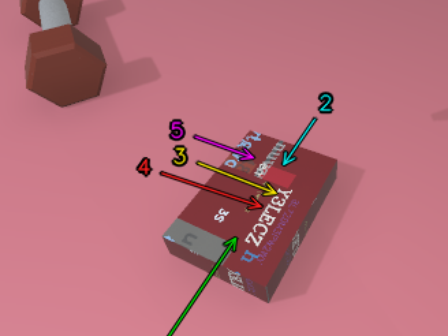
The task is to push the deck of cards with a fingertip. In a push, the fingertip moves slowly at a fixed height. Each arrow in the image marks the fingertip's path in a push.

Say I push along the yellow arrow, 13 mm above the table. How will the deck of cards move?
It slides, and turns clockwise by about 25° (seen from above).
